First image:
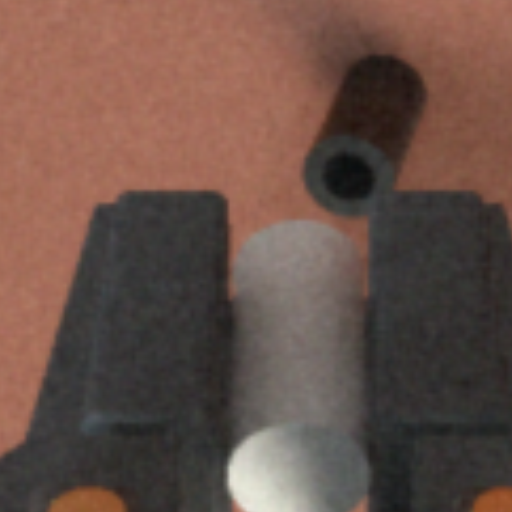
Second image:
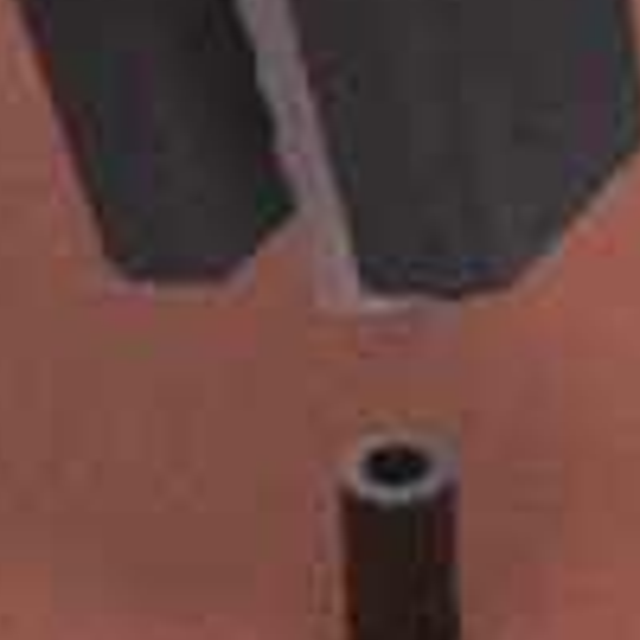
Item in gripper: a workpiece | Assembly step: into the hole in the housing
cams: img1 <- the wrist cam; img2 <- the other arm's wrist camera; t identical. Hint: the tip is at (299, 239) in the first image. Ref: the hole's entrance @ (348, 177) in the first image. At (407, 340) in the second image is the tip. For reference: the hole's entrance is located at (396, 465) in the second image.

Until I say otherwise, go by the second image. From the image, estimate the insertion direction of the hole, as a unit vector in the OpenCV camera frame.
[0.05, 0.82, 0.56]

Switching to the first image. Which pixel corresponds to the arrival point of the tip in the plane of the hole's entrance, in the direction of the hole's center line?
(330, 170)

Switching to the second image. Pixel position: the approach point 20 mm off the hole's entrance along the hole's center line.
(387, 239)

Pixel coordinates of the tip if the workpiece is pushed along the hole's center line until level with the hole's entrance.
(412, 476)

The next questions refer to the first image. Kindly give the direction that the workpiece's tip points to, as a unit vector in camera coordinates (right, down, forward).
[0.00, -0.58, 0.81]

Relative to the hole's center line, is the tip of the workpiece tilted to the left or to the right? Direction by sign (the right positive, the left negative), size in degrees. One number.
-13

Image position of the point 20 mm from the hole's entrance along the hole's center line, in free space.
(296, 297)

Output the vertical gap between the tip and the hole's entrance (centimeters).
1.21 cm

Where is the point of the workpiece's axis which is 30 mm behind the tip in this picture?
(299, 473)

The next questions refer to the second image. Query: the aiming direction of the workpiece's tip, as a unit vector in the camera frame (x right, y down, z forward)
[0.24, 0.88, 0.42]

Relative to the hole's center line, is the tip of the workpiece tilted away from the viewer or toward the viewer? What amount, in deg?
Unclear from this view: probably between 12° toward and 19° away. A closer look or another angle would help.

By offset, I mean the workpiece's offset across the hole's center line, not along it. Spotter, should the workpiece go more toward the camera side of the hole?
No

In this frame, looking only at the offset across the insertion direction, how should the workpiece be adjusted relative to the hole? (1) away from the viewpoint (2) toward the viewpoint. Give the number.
1
